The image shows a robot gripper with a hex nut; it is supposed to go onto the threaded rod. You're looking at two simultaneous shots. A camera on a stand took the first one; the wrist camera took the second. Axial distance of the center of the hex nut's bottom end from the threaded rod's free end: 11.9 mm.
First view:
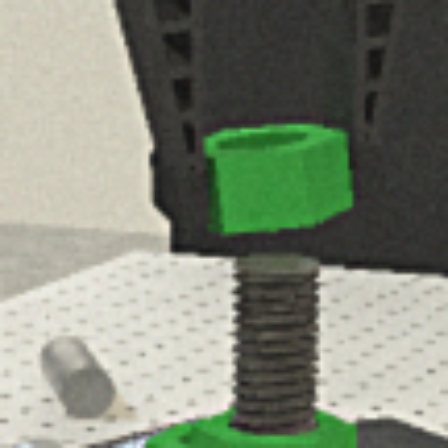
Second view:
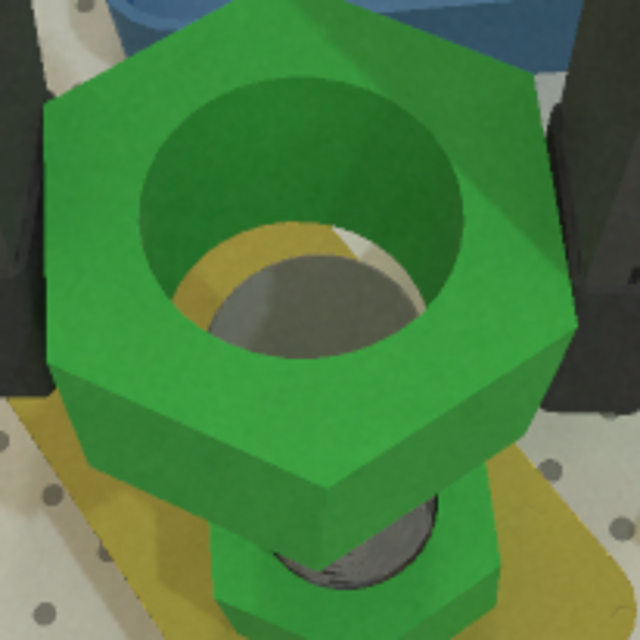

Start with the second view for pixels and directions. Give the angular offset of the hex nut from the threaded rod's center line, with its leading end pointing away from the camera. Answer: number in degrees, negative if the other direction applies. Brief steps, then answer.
If it were straight, the hex nut would be seen about 29° from end-on
It's seen about 27° from end-on
Its back end leans 29 - 27 = 2° toward the camera, so its leading end points away from the camera
=> +2
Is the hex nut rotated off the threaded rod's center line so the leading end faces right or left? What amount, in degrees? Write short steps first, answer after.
Leading end at (297, 338)
20 mm back along its center line: (301, 214)
If it were straight, that would be at (266, 213)
The difference has a component of 33.8 px right
At about 13.25 px/mm, that's 33.8 / 13.25 = 2.6 mm
Its back end leans asin(2.6 / 20) = 7° that way, so its leading end points left
=> 7° left
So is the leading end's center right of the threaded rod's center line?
no
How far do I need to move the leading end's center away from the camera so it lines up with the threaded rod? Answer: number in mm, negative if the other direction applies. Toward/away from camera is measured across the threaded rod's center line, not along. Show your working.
The second view: leading end at (297, 338), threaded rod at (312, 349)
The first view: leading end at (270, 214), threaded rod at (277, 261)
Let g be the gap along the axis, d the offset away from the second view's camera, and s the offset to the right in the second view
s ≈ -1.1 mm
In the second view it looks 1.3 mm out along the axis: 0.47 g + 0.88 d + 0.01 s = 1.3
In the first view it looks 12.6 mm out along the axis: 0.98 g - 0.15 d - 0.11 s = 12.6
Solving: g = 12.0 mm, d = -4.9 mm
=> +4.9
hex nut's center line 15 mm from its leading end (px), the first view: (264, 160)
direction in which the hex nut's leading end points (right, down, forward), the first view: [0.07, 0.97, 0.23]
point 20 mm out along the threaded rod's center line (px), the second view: (287, 242)
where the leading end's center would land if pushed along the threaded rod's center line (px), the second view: (311, 395)
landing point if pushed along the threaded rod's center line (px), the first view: (269, 258)
